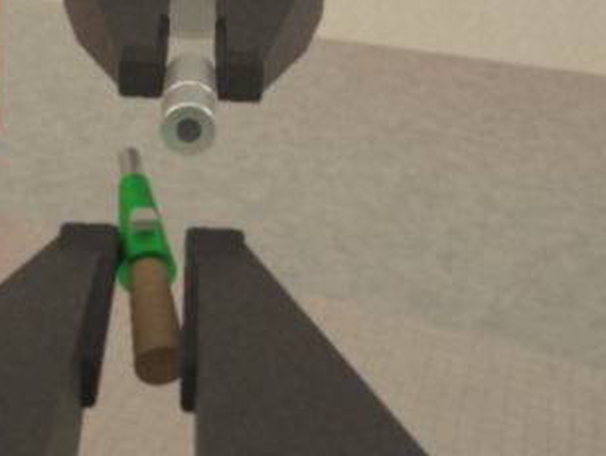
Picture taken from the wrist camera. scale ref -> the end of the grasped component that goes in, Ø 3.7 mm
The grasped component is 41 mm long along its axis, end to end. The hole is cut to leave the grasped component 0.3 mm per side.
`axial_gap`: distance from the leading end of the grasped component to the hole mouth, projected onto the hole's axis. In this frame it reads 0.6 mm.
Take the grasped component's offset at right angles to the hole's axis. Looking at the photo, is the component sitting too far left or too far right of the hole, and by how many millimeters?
Too far left, 8.7 mm

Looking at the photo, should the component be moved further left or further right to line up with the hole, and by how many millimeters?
Further right, 8.7 mm

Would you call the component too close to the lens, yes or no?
No

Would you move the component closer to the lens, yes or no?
Yes

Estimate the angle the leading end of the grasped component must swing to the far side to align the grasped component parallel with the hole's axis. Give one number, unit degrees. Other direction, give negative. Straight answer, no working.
9

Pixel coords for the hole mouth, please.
x=188, y=130

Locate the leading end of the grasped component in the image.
x=129, y=157

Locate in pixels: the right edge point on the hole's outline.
x=201, y=132

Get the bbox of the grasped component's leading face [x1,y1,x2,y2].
[118, 147, 141, 166]

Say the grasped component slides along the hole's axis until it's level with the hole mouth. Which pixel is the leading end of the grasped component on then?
x=129, y=155
